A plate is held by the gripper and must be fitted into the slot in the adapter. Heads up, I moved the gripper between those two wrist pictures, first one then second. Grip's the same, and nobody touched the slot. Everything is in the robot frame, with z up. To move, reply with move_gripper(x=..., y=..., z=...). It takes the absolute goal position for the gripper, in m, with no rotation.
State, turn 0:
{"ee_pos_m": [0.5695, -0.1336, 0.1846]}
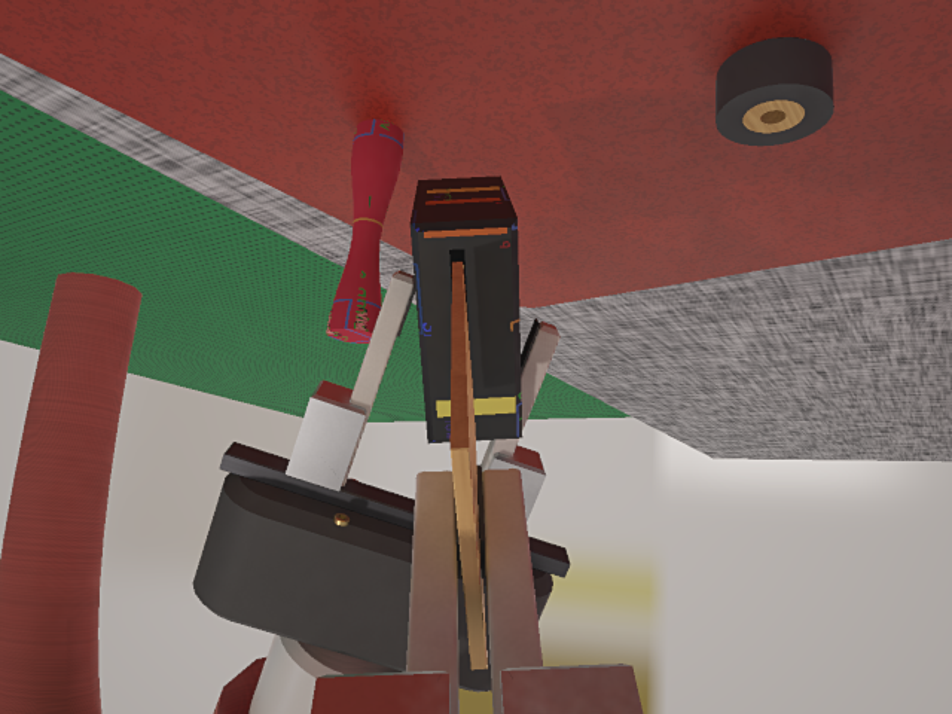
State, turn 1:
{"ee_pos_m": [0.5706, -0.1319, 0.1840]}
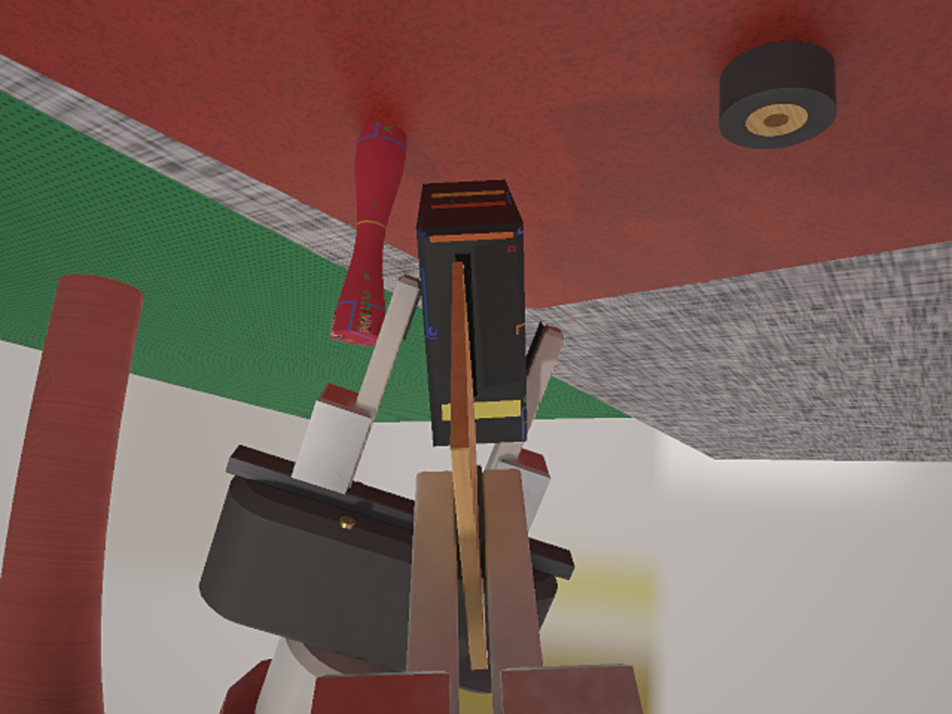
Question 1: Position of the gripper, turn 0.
[0.5695, -0.1336, 0.1846]
